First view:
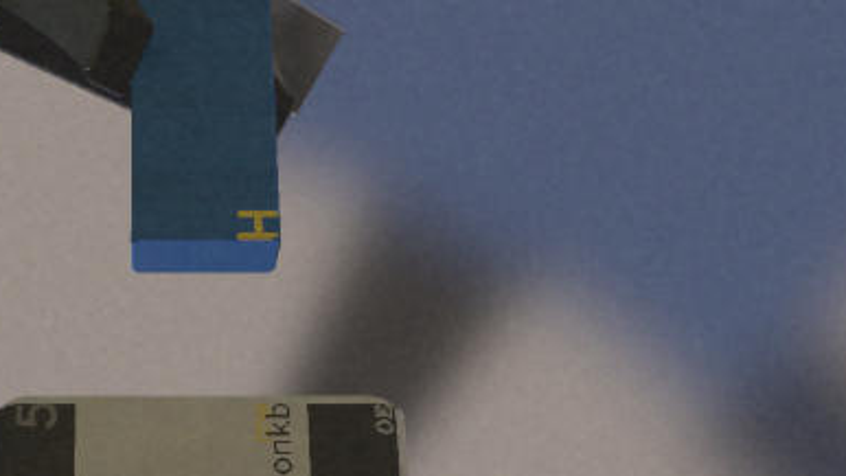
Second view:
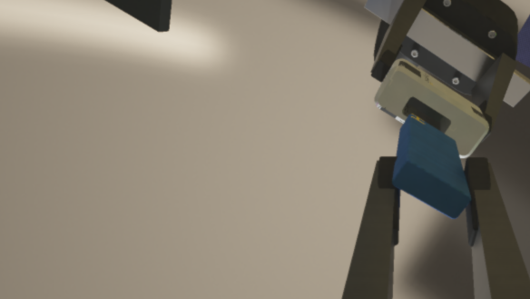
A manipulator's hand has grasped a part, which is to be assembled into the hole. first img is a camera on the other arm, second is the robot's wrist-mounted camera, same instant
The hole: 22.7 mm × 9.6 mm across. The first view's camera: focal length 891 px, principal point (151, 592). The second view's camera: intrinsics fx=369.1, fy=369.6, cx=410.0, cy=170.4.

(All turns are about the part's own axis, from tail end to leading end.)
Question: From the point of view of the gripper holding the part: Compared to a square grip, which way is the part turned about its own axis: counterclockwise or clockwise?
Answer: Clockwise
